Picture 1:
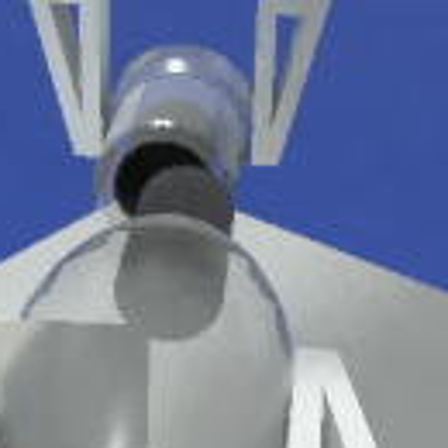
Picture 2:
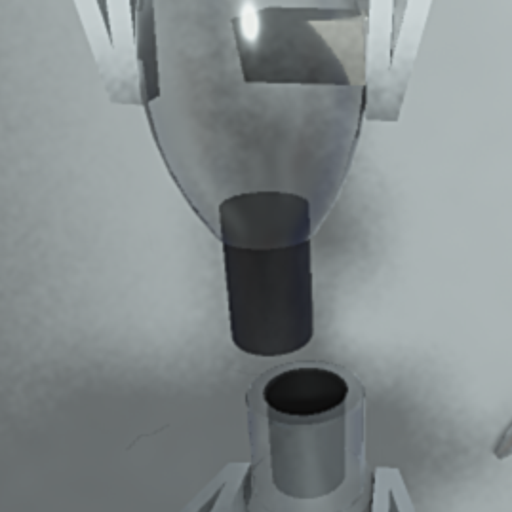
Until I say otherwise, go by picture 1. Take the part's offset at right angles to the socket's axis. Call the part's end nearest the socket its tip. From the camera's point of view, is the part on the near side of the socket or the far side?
The near side.
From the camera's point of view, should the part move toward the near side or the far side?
Toward the far side.
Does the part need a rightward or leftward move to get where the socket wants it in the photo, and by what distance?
Leftward, 3 mm
